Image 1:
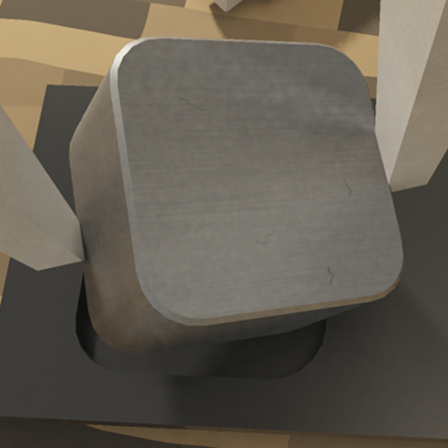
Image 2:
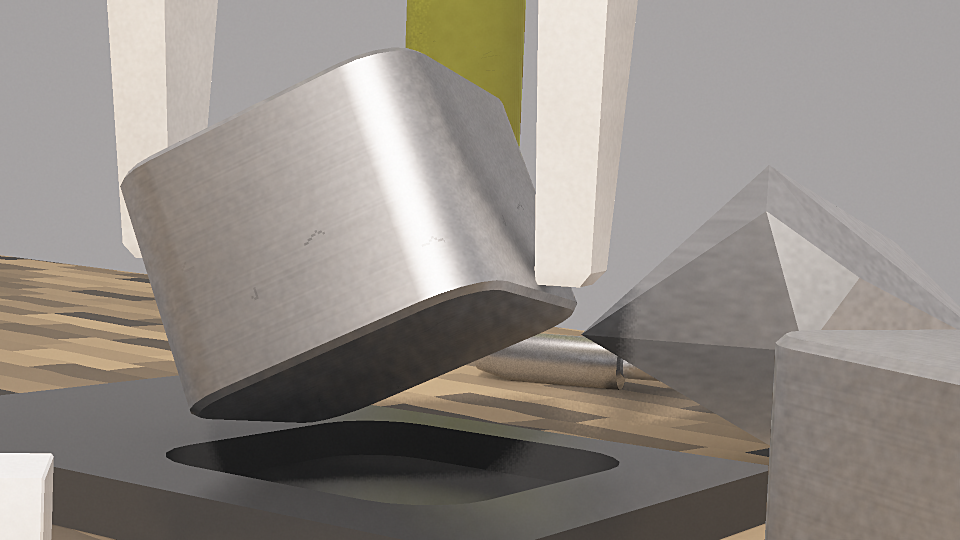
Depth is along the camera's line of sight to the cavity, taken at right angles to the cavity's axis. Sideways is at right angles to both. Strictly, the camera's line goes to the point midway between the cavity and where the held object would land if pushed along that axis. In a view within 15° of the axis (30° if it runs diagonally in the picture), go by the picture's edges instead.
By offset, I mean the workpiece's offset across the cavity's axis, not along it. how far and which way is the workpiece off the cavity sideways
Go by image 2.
1 mm left
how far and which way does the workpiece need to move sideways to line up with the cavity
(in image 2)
1 mm right
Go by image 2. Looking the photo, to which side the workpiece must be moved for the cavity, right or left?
Right
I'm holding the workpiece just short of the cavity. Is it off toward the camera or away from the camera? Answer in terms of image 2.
It's off toward the camera.
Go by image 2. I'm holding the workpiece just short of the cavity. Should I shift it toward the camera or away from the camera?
I should shift it away from the camera.
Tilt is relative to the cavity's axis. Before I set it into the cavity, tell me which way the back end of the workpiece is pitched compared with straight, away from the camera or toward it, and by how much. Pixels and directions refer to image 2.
Away from the camera by 19°
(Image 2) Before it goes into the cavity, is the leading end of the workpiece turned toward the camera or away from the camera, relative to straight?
toward
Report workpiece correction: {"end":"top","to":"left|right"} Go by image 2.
{"end":"top","to":"right"}
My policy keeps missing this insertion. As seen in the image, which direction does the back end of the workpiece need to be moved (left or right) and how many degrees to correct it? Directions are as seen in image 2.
Right, 21 degrees
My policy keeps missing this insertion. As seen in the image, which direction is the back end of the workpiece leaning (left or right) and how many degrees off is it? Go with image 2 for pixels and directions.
Left, 21 degrees
